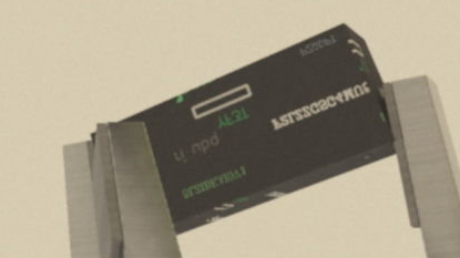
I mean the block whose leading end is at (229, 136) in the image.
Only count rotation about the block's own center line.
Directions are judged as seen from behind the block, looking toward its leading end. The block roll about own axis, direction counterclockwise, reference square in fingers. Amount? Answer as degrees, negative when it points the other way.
-12

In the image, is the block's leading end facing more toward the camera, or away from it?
toward

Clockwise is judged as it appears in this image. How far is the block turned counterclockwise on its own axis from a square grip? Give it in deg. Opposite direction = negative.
12

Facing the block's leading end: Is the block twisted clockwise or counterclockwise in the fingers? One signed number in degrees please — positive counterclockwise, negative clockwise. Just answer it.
12
